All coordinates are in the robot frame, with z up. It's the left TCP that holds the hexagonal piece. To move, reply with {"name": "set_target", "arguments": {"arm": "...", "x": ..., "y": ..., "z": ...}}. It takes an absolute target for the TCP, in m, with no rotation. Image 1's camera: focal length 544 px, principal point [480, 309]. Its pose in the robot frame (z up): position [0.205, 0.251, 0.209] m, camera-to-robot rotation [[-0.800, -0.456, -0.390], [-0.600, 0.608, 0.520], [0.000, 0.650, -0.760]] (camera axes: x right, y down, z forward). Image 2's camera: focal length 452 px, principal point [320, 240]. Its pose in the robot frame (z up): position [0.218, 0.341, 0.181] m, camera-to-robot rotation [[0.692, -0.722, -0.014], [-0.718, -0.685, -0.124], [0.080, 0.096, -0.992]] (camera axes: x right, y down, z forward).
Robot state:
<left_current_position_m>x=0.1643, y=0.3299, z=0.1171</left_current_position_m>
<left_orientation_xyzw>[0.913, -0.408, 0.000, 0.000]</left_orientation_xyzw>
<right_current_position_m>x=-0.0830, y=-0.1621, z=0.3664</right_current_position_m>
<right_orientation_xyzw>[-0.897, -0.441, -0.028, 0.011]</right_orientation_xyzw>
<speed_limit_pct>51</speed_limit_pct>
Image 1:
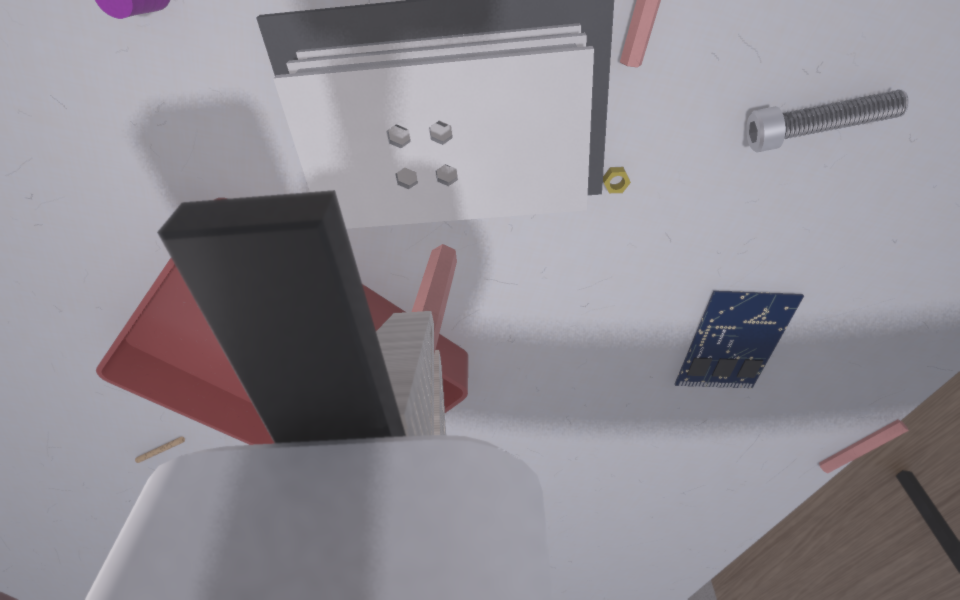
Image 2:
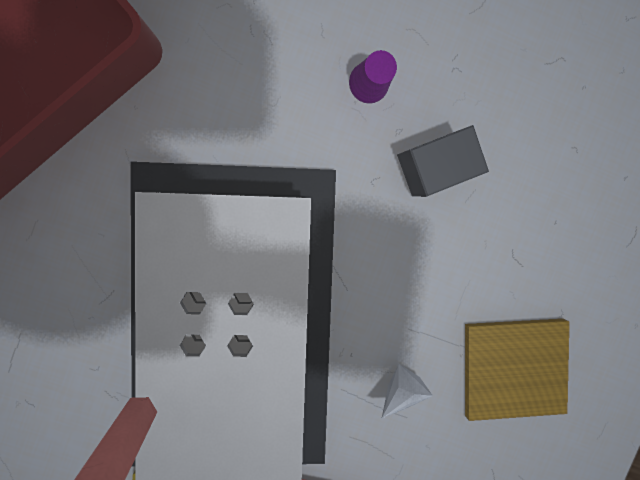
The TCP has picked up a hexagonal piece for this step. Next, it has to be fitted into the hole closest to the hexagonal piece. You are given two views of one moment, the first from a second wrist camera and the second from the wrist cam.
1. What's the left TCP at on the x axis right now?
0.1643 m

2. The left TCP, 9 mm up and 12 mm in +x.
{"name": "set_target", "arguments": {"arm": "left", "x": 0.1763, "y": 0.3299, "z": 0.1261}}

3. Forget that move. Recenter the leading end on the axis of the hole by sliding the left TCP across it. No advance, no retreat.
{"name": "set_target", "arguments": {"arm": "left", "x": 0.1673, "y": 0.3280, "z": 0.1171}}
